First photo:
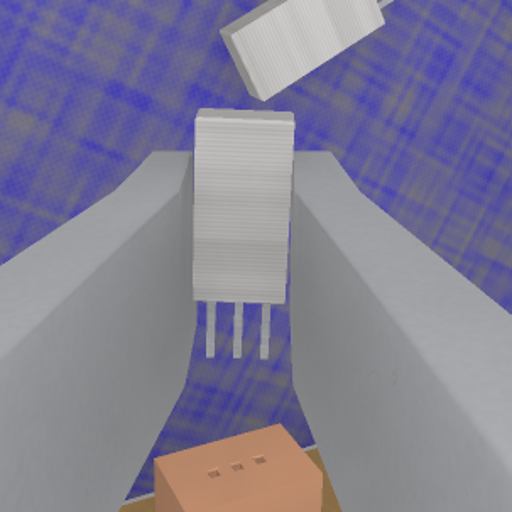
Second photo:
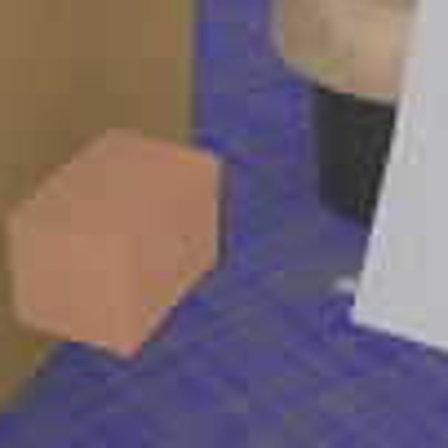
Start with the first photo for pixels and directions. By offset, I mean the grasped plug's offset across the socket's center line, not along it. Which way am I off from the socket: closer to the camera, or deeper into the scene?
Closer to the camera.
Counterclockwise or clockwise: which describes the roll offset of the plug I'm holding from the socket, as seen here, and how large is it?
Clockwise, 27°.
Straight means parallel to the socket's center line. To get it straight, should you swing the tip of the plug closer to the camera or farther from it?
closer
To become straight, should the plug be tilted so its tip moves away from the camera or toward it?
It should be tilted so its tip moves toward the camera.
